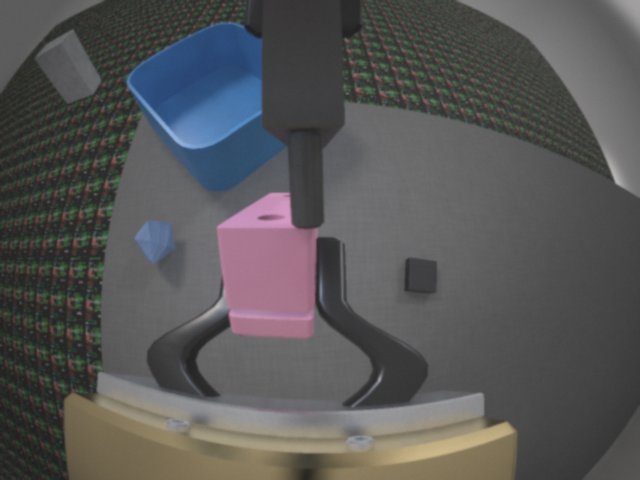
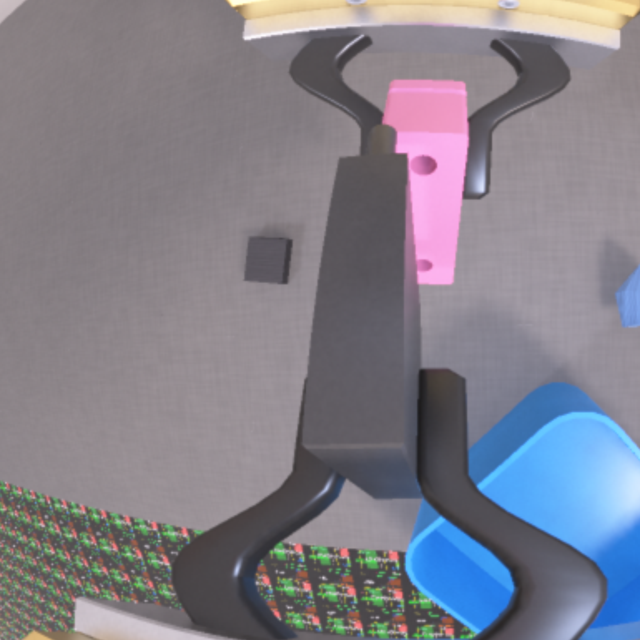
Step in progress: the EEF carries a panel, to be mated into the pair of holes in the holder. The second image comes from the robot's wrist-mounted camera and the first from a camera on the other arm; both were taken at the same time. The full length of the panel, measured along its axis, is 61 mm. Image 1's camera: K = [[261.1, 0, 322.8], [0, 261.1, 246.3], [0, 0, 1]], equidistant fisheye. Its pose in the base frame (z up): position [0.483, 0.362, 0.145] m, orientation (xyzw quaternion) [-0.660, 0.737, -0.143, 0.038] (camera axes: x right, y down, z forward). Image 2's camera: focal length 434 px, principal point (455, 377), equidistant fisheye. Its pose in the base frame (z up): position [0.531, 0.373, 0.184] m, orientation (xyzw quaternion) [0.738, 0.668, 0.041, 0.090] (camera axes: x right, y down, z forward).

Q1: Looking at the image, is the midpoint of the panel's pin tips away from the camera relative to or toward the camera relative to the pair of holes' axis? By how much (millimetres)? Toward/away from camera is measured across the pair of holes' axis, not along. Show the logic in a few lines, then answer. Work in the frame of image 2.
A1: Image 2: tip at (391, 196), pair of holes at (422, 221)
Image 1: tip at (308, 208), pair of holes at (283, 203)
Let g be the gap along the axis, d the offset away from image 2's camera, and s the offset to the right in image 2
s ≈ -7.6 mm
In image 2 it looks -5.5 mm out along the axis: 0.73 g + 0.68 d + 0.03 s = -5.5
In image 1 it looks -1.2 mm out along the axis: 0.99 g + 0.15 d + 0.03 s = -1.2
Solving: g = 0.2 mm, d = -8.0 mm
Answer: toward, 8.0 mm
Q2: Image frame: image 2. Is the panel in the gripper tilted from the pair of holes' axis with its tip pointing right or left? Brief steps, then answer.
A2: Tip at (391, 196)
50 mm back along its center line: (383, 416)
If it were straight, that would be at (372, 416)
The difference has a component of 11.2 px right
At about 6.06 px/mm, that's 11.2 / 6.06 = 1.8 mm
Its tail end leans asin(1.8 / 50) = 2° that way, so its tip points left
Answer: left
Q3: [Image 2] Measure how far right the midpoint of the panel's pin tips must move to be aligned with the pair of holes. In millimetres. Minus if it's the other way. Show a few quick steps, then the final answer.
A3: Tip at (391, 196), pair of holes at (422, 221)
Gap along the axis ≈ 0.3 mm
Pushed straight in, it lands at (391, 195)
Its miss has a component of 33.4 px left
Scale that way ≈ 4.37 px/mm
Offset = 33.4 / 4.37 = 7.6 mm
Answer: 7.6
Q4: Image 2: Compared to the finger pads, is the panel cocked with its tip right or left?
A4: left
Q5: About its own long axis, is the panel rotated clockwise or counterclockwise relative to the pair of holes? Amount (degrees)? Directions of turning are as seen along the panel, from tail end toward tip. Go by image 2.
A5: counterclockwise, 2°
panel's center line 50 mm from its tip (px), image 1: (303, 9)
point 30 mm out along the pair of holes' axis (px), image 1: (283, 91)
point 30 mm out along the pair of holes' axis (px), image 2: (418, 332)
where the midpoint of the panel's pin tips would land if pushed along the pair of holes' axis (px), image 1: (308, 209)
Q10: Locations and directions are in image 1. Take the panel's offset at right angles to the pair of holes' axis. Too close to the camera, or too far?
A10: Too close.
